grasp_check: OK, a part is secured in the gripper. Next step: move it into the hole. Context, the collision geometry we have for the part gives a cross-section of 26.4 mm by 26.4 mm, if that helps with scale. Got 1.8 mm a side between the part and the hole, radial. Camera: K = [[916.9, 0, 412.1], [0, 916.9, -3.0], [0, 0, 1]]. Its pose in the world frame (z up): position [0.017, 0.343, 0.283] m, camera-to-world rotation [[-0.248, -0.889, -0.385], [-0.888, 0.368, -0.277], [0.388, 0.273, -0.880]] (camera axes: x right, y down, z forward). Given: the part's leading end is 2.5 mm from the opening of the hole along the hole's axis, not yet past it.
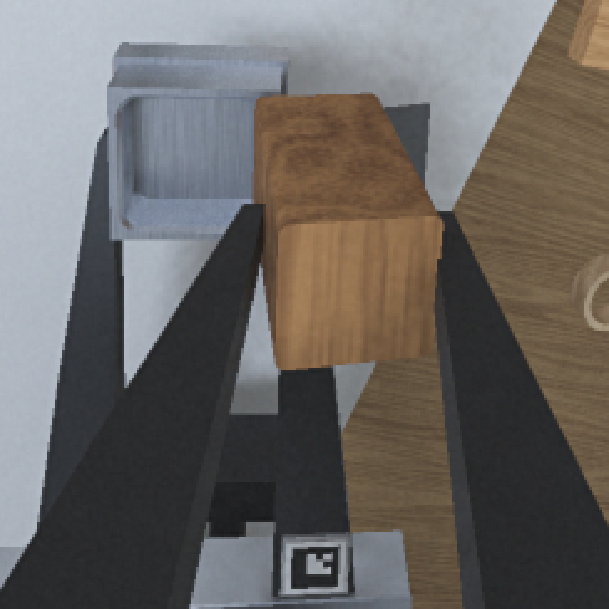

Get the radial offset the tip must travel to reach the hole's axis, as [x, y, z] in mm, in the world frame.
[3.8, 24.8, -7.3]
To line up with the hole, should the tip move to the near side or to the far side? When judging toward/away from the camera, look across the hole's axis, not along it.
Far side
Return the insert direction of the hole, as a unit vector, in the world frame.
[-0.09, -0.27, -0.96]
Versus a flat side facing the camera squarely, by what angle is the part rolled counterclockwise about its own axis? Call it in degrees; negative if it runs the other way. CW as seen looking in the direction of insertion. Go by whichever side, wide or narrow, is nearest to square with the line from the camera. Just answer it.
-17
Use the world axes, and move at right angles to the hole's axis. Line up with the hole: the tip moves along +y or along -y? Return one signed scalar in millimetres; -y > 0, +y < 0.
-24.8
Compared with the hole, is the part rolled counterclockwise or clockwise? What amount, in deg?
0°
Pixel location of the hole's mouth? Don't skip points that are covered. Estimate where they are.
[194, 166]
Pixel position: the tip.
[315, 152]
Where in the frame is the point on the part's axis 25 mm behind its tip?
[333, 210]
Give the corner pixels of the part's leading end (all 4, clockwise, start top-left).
[254, 96], [379, 93], [373, 204], [252, 211]
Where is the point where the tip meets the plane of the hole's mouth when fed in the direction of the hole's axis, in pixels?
[315, 147]
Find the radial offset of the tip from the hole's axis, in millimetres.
26.1 mm
